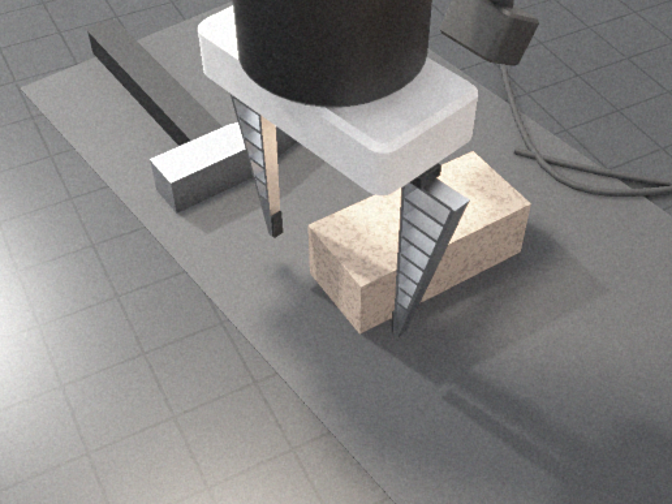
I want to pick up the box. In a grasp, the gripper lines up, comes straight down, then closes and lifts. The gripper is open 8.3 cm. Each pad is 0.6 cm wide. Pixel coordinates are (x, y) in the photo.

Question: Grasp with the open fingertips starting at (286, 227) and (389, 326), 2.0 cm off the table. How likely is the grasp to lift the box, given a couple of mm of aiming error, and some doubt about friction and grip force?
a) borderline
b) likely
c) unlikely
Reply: a
